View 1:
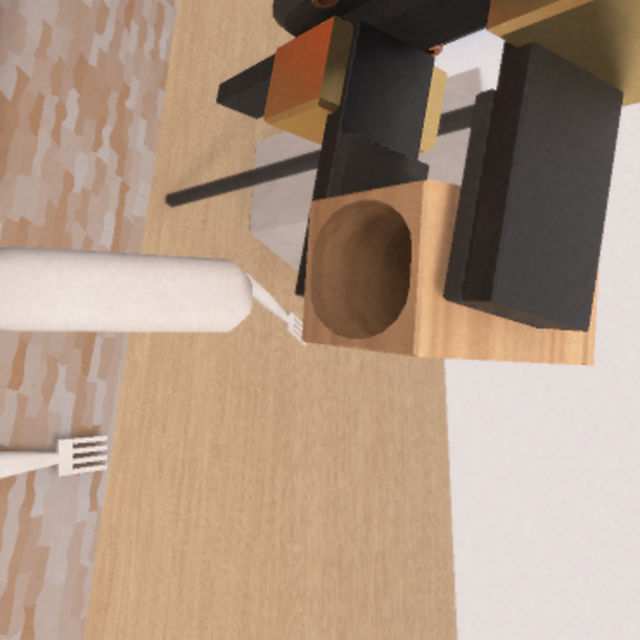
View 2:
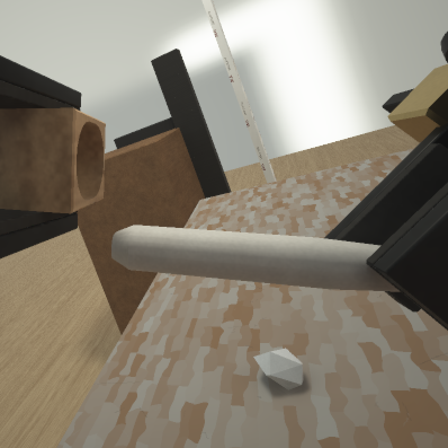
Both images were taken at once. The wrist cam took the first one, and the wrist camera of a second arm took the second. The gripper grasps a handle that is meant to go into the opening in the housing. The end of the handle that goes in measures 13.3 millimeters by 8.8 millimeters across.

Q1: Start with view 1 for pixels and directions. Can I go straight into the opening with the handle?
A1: No. Tilt the handle's back end 3° up in the image, pivoting on its leading end. Shift the handle 6.3 mm up in the image and 18.6 mm toward the camera. Then guide it straight in.
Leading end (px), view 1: (242, 296)
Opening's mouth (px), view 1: (356, 269)
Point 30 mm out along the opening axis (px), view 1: (186, 249)
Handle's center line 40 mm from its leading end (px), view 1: (35, 289)
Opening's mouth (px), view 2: (91, 160)
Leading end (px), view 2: (114, 244)
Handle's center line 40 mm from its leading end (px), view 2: (306, 260)
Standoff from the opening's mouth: 4.5 mm
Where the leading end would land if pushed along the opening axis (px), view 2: (95, 243)
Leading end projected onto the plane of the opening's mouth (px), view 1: (262, 298)
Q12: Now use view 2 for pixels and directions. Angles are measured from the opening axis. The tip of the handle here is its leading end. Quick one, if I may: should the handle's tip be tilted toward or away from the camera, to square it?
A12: Away
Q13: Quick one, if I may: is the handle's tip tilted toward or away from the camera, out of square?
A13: Toward
